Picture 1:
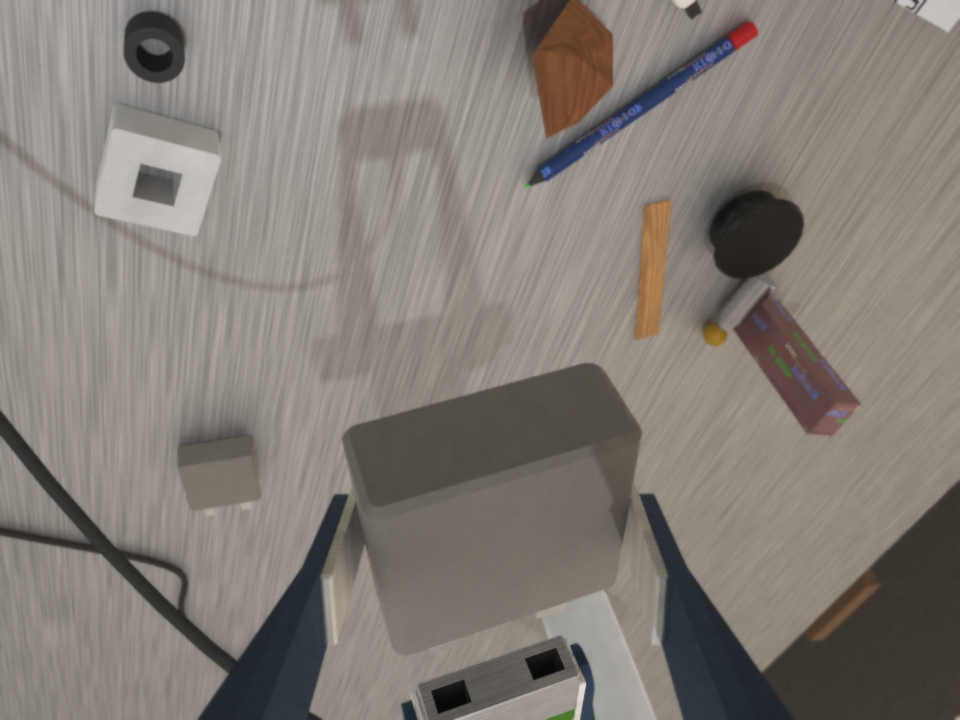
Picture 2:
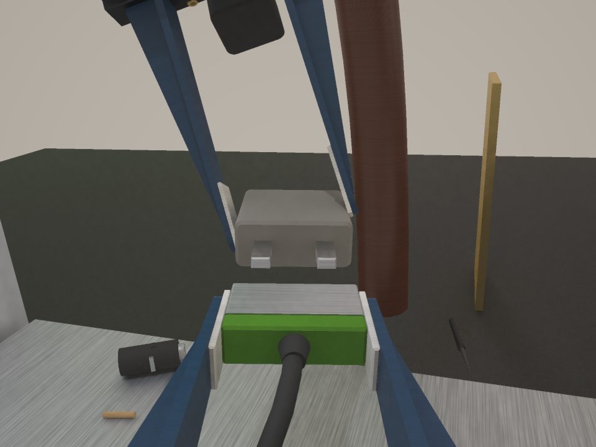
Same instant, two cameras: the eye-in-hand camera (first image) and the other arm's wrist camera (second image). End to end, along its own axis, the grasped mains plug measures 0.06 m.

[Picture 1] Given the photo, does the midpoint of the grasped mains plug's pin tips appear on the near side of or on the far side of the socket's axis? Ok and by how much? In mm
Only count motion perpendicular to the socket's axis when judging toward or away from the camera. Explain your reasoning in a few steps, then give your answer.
Picture 1: tip at [495, 623], socket at [498, 679]
Picture 2: tip at [293, 263], socket at [294, 300]
Let g be the gap along the axis, d the offset away from picture 1's camera, and s the offset to the right in picture 1
s ≈ -0.5 mm
In picture 1 it looks 10.4 mm out along the axis: 0.41 g + 0.91 d = 10.4
In picture 2 it looks 11.9 mm out along the axis: 0.47 g - 0.83 d + 0.3 s = 11.9
Solving: g = 25.5 mm, d = -0.1 mm
So: 0.1 mm to the near side

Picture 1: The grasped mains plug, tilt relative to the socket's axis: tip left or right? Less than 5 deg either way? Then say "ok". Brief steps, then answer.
Tip at [495, 623]
50 mm back along its center line: [492, 469]
If it were straight, that would be at [494, 468]
The difference has a component of 2.2 px left
At about 6.41 px/mm, that's 2.2 / 6.41 = 0.3 mm
Its rear end leans asin(0.3 / 50) = 0° that way
So: ok

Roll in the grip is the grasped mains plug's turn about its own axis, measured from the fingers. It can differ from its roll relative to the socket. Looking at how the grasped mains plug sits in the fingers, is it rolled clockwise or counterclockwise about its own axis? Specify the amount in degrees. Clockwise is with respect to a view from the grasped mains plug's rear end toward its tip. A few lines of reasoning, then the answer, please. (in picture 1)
Across its tip, its midline runs from [427, 646] to [561, 601]
Square in the fingers, that would run from [424, 623] to [567, 623]
So it's rolled about 20° counterclockwise
So: 20 deg counterclockwise
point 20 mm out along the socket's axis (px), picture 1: [498, 637]
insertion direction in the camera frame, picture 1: [0.02, 0.71, 0.71]
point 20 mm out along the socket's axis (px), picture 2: [295, 270]
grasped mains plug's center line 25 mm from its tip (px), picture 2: [293, 236]
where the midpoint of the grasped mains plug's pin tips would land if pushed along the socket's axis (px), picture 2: [293, 300]
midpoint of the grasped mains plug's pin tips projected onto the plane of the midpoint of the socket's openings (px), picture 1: [496, 680]

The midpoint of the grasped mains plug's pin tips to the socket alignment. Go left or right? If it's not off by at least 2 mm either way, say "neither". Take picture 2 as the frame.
neither
